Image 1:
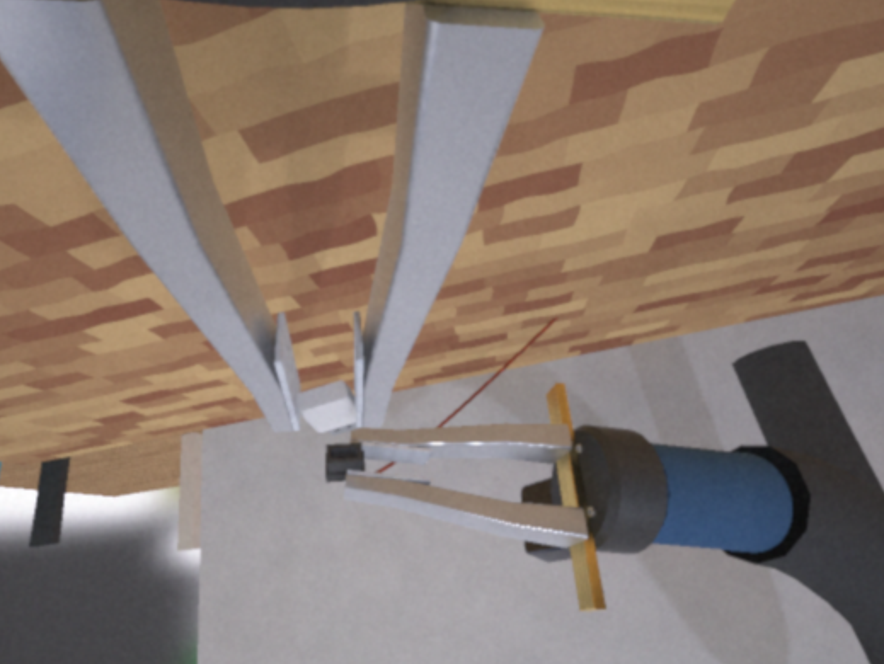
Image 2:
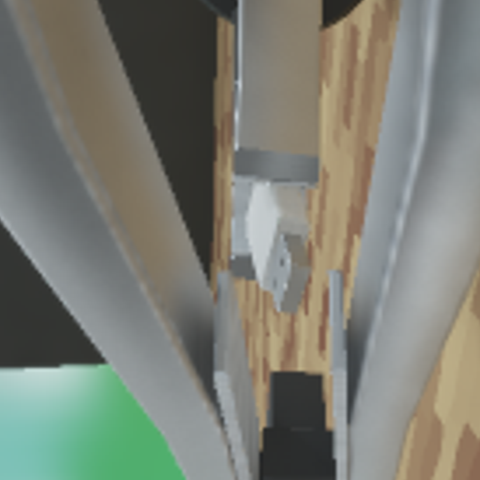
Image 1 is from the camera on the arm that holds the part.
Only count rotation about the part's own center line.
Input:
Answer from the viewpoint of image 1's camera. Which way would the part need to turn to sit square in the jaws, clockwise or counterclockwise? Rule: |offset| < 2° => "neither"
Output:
Clockwise
